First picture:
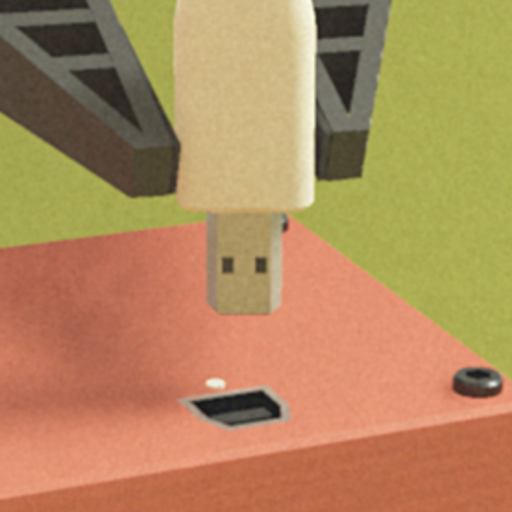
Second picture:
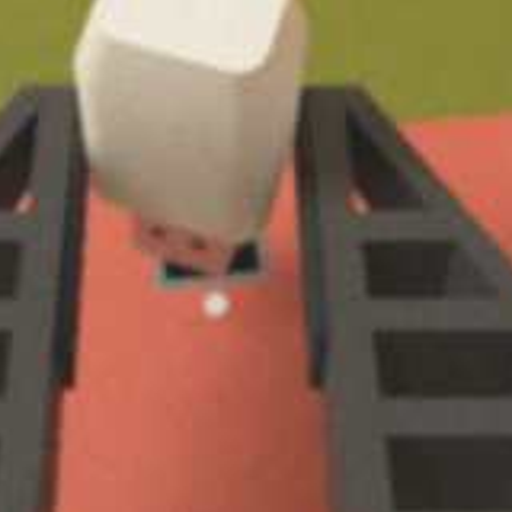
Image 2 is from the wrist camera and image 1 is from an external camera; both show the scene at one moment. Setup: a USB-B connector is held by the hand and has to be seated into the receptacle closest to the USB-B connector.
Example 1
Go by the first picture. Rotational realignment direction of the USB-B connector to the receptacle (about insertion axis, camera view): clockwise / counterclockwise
counterclockwise

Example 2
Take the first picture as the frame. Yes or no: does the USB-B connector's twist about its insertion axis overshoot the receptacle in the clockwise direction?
Yes

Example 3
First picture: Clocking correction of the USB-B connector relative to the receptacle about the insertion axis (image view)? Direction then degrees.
CCW 24 deg

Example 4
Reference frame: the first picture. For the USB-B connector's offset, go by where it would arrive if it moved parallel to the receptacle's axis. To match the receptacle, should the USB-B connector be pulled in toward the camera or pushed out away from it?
Pulled in

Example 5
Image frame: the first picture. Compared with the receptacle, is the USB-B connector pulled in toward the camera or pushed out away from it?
Pushed out
